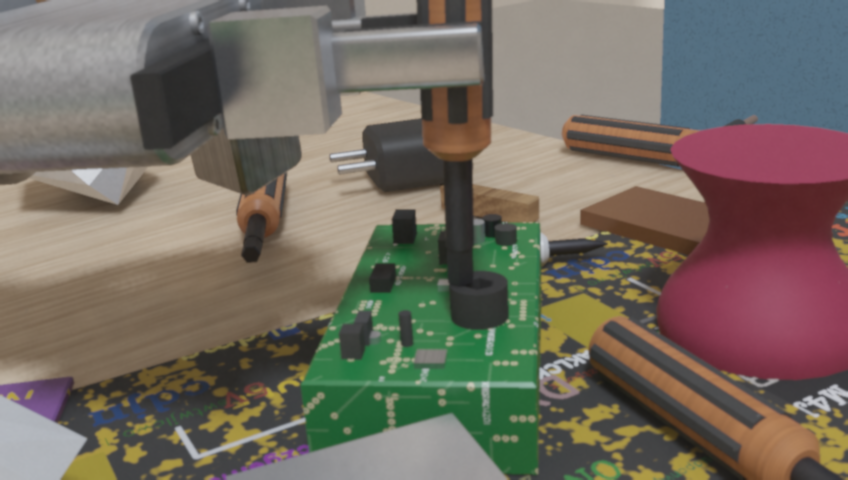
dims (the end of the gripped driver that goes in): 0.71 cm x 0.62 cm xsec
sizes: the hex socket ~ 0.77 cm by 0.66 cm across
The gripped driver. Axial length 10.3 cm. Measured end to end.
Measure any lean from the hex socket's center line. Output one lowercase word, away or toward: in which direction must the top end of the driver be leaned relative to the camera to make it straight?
away
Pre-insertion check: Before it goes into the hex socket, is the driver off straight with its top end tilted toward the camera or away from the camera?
Its top end is tilted 2° toward the camera.
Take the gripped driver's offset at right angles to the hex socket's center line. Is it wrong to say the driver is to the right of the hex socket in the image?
Yes
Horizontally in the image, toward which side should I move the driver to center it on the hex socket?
The right.
